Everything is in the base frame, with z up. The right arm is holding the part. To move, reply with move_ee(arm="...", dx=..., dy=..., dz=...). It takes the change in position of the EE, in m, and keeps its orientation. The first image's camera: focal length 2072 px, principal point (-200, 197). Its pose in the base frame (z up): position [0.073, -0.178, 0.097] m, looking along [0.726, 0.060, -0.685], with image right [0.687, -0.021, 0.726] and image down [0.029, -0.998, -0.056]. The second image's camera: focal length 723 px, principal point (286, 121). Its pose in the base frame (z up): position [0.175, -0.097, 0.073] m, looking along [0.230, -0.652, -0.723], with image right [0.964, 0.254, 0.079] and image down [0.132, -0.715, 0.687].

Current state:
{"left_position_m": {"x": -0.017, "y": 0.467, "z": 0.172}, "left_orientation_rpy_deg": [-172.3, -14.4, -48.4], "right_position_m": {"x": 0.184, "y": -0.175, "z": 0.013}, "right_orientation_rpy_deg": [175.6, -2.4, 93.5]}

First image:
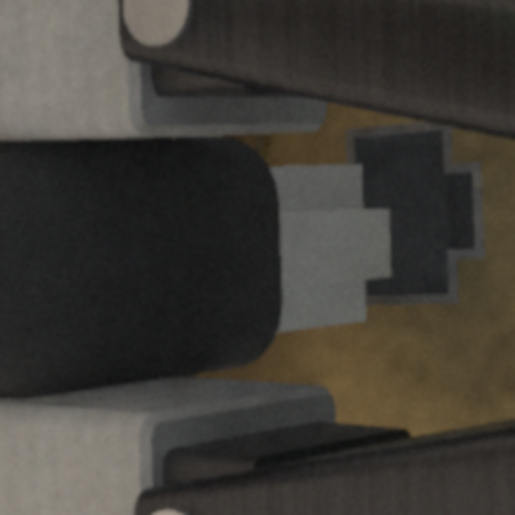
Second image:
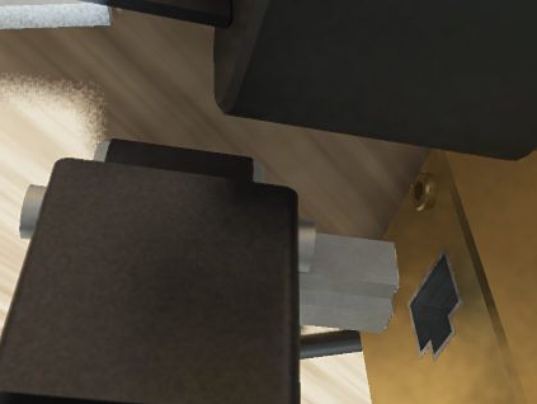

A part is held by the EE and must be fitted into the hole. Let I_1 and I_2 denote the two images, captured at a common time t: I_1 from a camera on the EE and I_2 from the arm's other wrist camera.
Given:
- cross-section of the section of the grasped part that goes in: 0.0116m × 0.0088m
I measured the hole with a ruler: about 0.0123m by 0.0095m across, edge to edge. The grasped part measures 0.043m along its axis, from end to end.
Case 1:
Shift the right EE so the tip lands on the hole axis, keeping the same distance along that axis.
move_ee(arm="right", dx=0.000, dy=0.002, dz=0.003)

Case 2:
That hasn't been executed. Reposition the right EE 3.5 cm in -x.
move_ee(arm="right", dx=-0.035, dy=0.000, dz=0.000)
